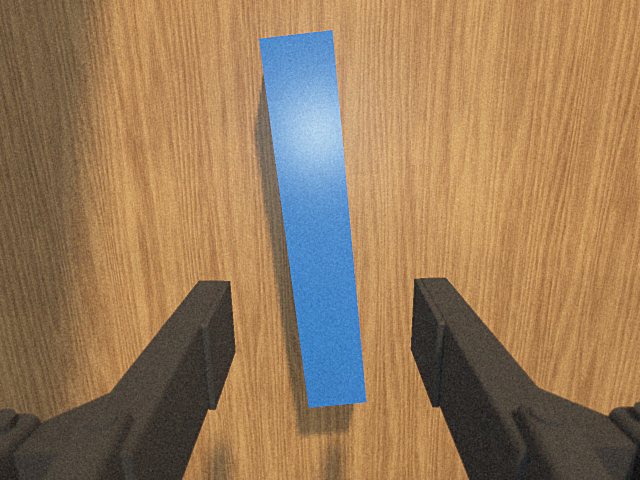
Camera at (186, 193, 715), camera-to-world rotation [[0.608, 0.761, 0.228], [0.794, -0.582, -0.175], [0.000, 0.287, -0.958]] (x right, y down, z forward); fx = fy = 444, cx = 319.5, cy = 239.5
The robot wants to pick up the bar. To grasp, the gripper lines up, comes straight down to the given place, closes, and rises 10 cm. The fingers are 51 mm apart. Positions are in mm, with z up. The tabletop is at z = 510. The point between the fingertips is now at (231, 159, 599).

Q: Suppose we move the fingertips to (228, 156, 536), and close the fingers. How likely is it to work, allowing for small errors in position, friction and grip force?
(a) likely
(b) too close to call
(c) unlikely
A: b

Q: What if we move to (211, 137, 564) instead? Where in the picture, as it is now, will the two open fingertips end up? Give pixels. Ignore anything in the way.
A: (168, 264) and (310, 262)

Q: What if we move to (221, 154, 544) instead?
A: (233, 241) and (360, 239)

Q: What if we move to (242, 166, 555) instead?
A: (285, 274) and (418, 273)

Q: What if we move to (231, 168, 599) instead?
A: (256, 299) and (437, 297)

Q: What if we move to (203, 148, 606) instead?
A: (128, 273) and (322, 270)

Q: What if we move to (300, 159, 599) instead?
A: (372, 470) and (531, 468)
